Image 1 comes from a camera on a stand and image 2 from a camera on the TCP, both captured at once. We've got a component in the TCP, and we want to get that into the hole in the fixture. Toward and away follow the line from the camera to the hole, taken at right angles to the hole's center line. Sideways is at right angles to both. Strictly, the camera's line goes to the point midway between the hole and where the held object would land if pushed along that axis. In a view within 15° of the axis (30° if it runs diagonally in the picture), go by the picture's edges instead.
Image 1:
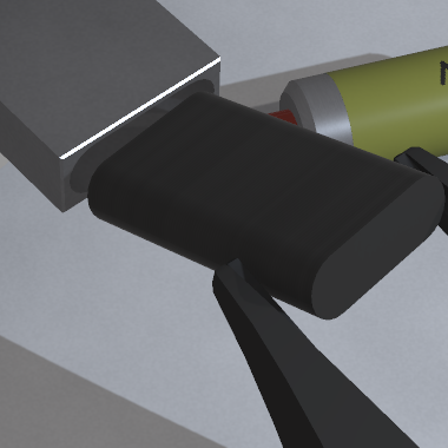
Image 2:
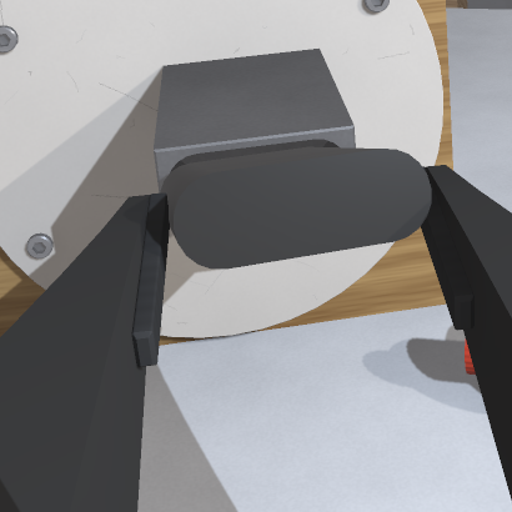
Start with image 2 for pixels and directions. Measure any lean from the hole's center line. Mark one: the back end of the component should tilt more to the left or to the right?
left

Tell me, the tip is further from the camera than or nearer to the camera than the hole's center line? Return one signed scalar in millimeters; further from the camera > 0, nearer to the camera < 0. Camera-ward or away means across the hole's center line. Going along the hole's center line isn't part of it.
0

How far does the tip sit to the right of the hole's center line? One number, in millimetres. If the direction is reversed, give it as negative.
-1

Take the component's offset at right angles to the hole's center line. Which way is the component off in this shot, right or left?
It's off to the left.

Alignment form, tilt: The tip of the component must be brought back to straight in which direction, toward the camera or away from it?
The tip must be brought back 20.3° toward the camera.

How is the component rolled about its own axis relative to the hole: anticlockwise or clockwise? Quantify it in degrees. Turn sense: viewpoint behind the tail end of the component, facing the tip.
Clockwise, 0.4°

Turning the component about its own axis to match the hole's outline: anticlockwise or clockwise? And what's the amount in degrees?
Anticlockwise, 0.4°
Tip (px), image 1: (155, 154)
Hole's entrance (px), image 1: (143, 135)
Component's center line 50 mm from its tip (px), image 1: (375, 244)
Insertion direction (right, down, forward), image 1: [-0.67, -0.58, 0.46]
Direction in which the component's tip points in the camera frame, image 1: [-0.72, -0.26, 0.64]
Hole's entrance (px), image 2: (259, 177)
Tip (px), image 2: (253, 188)
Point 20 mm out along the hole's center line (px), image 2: (267, 228)
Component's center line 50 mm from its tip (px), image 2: (304, 207)
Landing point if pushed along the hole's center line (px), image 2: (252, 177)
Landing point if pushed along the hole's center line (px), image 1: (137, 138)
